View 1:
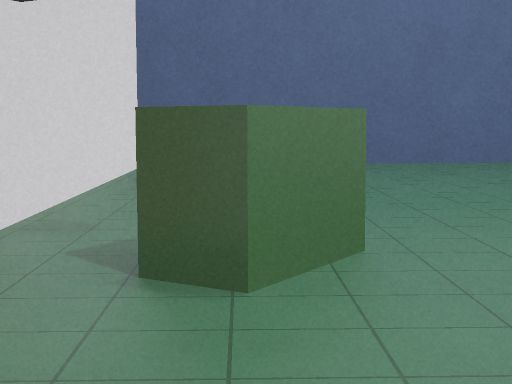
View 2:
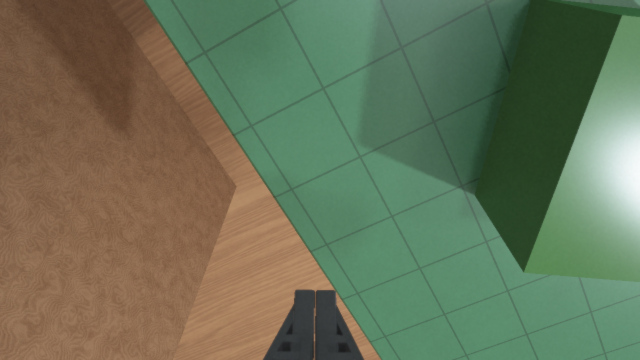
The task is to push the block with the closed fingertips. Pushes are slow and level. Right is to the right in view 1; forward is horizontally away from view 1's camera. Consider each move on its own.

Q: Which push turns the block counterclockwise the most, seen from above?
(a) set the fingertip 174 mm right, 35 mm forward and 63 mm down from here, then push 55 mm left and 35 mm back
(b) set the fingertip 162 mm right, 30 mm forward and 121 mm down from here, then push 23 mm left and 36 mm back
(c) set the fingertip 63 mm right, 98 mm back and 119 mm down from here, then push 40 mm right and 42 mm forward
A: (a)
